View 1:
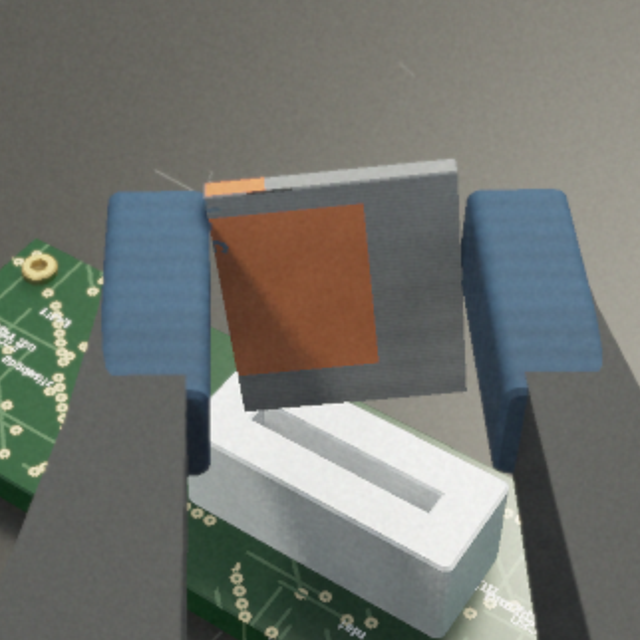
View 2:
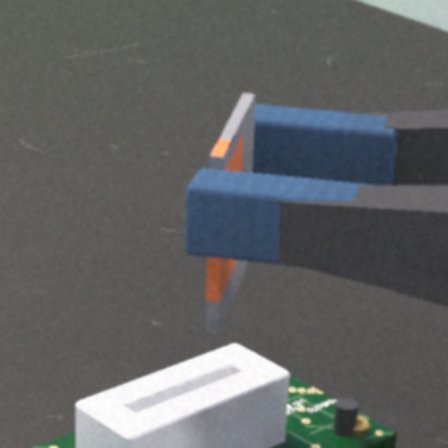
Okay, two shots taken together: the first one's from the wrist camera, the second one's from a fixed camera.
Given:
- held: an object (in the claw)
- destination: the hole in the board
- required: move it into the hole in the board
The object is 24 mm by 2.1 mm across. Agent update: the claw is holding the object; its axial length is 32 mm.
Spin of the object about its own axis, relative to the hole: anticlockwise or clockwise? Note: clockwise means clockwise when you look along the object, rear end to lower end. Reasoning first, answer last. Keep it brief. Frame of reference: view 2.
Across its lower end, its midline runs from (221, 295) to (233, 297)
Matched to the hole, that would run from (223, 294) to (231, 299)
So it's rolled about 36° anticlockwise
=> anticlockwise

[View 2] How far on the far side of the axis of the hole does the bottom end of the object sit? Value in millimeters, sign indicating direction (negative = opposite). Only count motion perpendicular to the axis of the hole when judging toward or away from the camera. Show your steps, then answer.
View 2: lower end at (227, 296), hole at (186, 387)
View 1: lower end at (354, 395), hole at (344, 455)
Let g be the gap along the axis, d the offset away from view 2's camera, and s the offset to the right in view 2
s ≈ 6.4 mm
In view 2 it looks 15.4 mm out along the axis: 0.88 g + 0.48 d - 0.01 s = 15.4
In view 1 it looks 0.8 mm across the axis (right is positive): 0.95 d + 0.3 s = 0.8
Solving: g = 18.2 mm, d = -1.2 mm
=> -1.2

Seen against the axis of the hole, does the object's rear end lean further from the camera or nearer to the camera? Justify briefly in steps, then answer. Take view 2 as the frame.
If it were straight, the object would be seen about 65° from end-on
It's seen about 59° from end-on
Its rear end leans 65 - 59 = 6° nearer to the camera, so its lower end points further from the camera
=> nearer
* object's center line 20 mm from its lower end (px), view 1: (339, 266)
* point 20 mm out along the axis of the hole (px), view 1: (349, 340)
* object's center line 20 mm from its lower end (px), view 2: (231, 191)
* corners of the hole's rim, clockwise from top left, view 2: (124, 405), (233, 363), (244, 369), (135, 412)
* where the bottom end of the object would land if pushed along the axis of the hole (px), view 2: (222, 391)
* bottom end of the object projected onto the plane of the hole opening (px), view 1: (349, 499)

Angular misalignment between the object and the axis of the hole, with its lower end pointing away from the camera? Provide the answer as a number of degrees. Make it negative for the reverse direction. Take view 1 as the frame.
1

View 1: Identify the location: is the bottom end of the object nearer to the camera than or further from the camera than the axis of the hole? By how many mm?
nearer, 6.4 mm
